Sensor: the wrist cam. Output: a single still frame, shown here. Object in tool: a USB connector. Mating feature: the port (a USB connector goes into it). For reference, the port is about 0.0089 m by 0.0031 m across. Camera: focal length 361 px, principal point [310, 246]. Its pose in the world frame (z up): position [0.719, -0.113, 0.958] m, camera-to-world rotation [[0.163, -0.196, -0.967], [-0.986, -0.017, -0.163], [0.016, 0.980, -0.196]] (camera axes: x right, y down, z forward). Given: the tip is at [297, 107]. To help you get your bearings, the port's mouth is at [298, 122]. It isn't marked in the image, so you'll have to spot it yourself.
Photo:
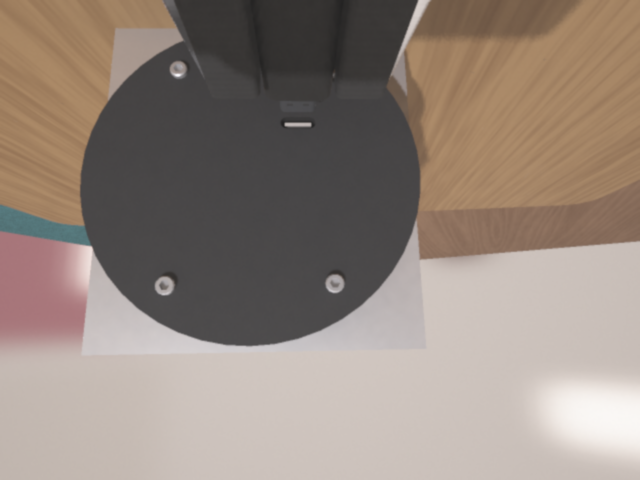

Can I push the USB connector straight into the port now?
Yes. It's lined up and straight, so guide it straight in.
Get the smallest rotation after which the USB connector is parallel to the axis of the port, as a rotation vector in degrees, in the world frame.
[0, 0, 0]
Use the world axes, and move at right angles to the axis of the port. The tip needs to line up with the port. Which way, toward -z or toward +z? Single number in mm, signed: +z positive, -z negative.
0
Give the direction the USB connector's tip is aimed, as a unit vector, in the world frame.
[-0.99, -0.14, 0.00]
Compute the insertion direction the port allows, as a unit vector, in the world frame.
[-0.99, -0.14, 0.00]
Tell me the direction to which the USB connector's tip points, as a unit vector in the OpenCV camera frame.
[-0.03, 0.20, 0.98]
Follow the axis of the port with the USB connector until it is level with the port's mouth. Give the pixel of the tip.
[298, 122]
